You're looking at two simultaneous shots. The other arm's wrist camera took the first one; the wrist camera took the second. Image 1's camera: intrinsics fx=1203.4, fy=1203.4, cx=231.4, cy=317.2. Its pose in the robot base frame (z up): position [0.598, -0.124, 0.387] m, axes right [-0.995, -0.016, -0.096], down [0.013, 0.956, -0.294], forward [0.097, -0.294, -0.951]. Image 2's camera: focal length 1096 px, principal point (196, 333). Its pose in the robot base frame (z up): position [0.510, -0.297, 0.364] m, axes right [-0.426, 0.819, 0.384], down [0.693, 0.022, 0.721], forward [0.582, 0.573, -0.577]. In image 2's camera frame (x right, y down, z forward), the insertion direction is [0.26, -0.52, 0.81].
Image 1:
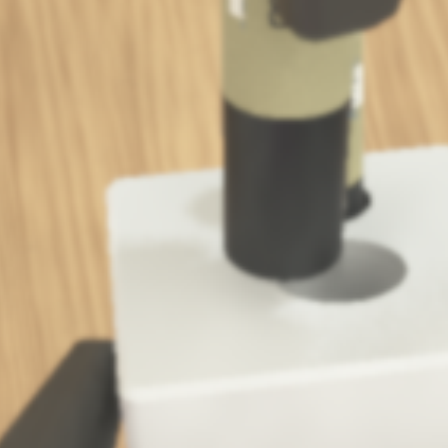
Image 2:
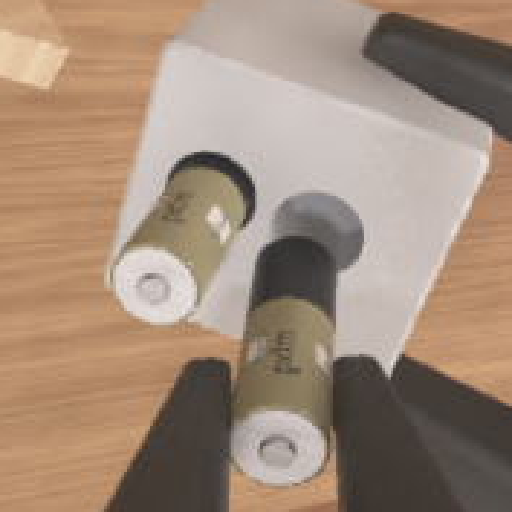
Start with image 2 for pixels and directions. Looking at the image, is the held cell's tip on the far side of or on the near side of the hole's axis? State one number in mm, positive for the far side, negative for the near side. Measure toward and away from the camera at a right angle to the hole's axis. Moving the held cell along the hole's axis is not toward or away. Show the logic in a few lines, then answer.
Image 2: tip at (295, 271), hole at (316, 235)
Image 1: tip at (282, 248), hole at (338, 269)
Let g be the gap along the axis, d the offset away from image 2's camera, and s the offset to the right in image 2
s ≈ -1.1 mm
In image 2 it looks 7.1 mm out along the axis: 0.48 g + 0.88 d + 0.01 s = 7.1
In image 1 it looks 2.6 mm out along the axis: 0.88 g - 0.08 d - 0.47 s = 2.6
Solving: g = 3.0 mm, d = 6.5 mm
Final answer: 6.5
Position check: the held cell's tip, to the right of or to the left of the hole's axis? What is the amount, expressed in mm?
1.1 mm left
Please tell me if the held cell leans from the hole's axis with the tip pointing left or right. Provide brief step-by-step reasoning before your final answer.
Tip at (295, 271)
50 mm back along its center line: (277, 448)
If it were straight, that would be at (225, 443)
The difference has a component of 50.9 px right
At about 7.38 px/mm, that's 50.9 / 7.38 = 6.9 mm
Its back end leans asin(6.9 / 50) = 8° that way, so its tip points left
Final answer: left
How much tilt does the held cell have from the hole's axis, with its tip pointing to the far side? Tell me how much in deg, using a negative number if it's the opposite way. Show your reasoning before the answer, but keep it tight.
Tip at (295, 271)
50 mm back along its center line: (277, 448)
If it were straight, that would be at (225, 443)
The difference has a component of 12.2 px to the near side
At about 5.63 px/mm, that's 12.2 / 5.63 = 2.2 mm
Its back end leans asin(2.2 / 50) = 3° that way, so its tip points to the far side
Final answer: 3
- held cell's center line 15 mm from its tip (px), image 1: (285, 138)
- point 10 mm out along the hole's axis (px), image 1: (337, 193)
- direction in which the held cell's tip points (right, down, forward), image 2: [0.12, -0.53, 0.84]
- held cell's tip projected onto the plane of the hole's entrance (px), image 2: (298, 263)
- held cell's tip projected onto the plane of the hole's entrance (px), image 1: (283, 270)
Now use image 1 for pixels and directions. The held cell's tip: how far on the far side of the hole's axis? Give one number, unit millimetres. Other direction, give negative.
0.2
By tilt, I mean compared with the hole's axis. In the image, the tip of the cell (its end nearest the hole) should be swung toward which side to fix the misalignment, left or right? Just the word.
right
